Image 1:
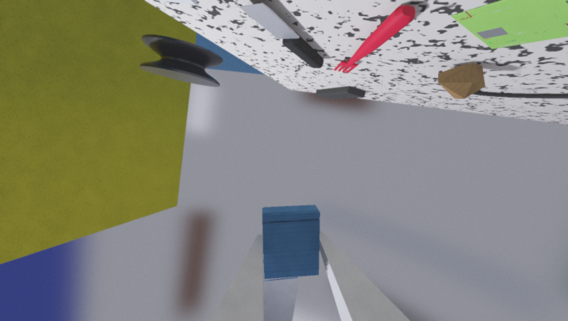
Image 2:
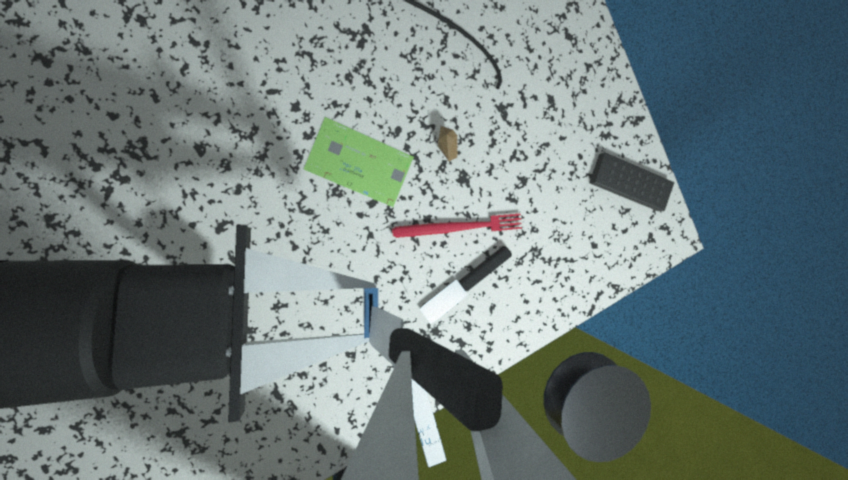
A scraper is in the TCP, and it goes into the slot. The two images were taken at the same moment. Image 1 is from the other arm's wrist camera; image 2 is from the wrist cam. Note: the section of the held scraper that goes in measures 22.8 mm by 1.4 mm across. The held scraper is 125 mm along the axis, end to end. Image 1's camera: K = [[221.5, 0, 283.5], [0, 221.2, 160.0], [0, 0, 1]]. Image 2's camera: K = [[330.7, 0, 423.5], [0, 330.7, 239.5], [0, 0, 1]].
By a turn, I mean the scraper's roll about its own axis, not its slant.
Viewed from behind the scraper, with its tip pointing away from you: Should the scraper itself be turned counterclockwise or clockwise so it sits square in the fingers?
Counterclockwise

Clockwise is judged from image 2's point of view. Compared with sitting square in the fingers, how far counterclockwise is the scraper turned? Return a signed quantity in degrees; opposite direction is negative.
-6

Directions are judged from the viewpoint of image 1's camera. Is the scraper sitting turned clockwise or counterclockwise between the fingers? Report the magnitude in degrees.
Counterclockwise, 6 degrees

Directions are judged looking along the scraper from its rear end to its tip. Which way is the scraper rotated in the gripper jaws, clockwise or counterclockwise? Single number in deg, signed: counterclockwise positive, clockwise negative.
-6
